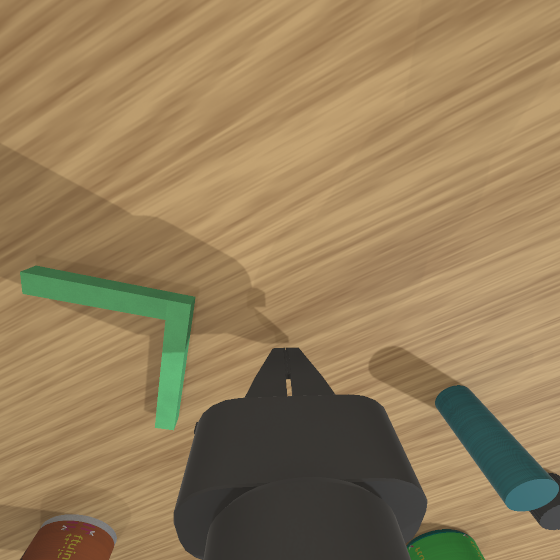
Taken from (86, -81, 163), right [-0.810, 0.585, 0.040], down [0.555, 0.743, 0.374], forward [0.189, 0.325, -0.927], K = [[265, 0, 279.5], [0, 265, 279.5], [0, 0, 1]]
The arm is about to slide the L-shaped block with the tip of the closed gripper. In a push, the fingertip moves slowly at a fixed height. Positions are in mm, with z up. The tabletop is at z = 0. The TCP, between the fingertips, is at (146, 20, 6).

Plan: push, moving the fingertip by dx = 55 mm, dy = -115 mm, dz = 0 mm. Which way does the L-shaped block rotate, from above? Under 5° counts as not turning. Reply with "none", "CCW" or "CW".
CCW
